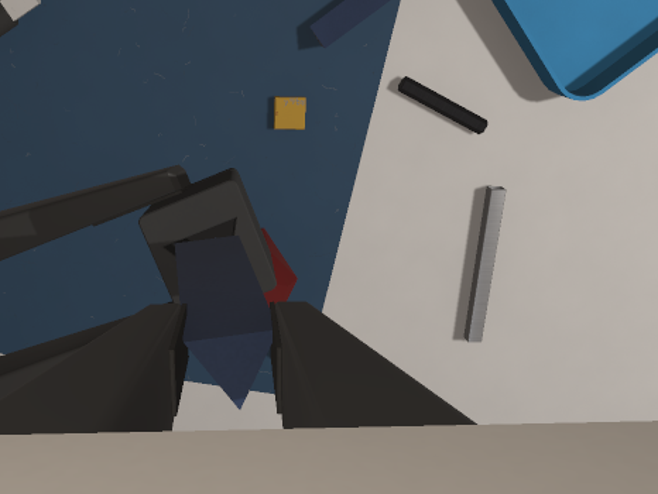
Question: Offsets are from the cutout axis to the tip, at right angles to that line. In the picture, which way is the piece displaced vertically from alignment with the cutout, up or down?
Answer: Down

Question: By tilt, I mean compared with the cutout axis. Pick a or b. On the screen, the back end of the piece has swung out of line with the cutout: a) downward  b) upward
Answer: a

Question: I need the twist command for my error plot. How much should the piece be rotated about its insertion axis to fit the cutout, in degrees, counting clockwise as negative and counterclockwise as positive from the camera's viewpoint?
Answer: 16°

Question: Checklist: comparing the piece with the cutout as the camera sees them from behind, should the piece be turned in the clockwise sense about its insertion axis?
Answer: No

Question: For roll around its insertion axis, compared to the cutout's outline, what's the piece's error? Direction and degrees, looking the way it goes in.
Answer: Clockwise 16°

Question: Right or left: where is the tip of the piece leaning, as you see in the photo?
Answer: left

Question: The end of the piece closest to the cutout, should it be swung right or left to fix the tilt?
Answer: It should be swung right.

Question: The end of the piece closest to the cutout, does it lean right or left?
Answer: It leans left.
